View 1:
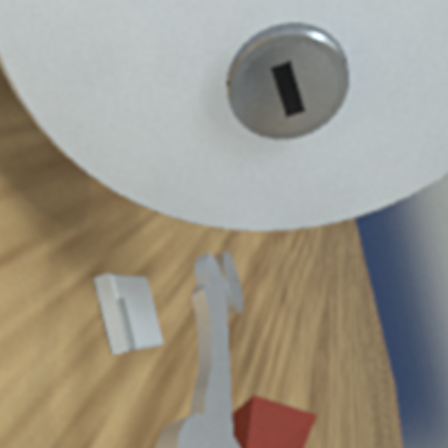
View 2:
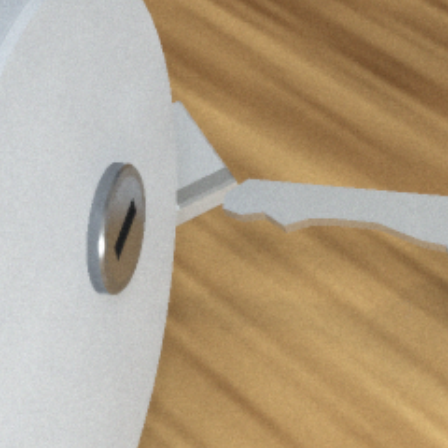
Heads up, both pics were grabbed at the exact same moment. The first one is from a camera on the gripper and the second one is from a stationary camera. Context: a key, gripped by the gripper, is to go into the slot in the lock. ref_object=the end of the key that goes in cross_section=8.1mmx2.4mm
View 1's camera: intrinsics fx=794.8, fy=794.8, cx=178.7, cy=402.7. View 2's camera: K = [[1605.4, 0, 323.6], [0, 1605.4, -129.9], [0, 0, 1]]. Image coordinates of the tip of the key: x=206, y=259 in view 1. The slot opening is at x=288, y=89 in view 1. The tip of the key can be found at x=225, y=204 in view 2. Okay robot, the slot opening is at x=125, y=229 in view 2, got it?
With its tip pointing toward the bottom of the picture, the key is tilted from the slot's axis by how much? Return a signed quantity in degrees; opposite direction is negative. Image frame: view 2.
0

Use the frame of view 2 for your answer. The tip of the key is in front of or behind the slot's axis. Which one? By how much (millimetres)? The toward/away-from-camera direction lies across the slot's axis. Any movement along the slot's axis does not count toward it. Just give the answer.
behind, 29.7 mm

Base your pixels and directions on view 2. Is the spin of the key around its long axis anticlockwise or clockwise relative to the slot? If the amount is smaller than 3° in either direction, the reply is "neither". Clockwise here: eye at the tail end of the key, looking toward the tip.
anticlockwise

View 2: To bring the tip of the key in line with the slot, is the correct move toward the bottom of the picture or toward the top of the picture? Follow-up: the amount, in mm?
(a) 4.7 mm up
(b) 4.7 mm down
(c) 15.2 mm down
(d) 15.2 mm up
b
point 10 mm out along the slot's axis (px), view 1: x=294, y=133
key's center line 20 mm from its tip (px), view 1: x=209, y=352
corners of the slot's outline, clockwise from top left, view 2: x=132, y=197, x=136, y=211, x=117, y=261, x=113, y=247
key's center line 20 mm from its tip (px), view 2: x=354, y=216
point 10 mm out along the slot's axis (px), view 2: x=196, y=236
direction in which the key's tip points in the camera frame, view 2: [-0.97, -0.04, 0.22]
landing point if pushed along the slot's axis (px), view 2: x=191, y=201
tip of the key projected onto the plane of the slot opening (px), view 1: x=206, y=237
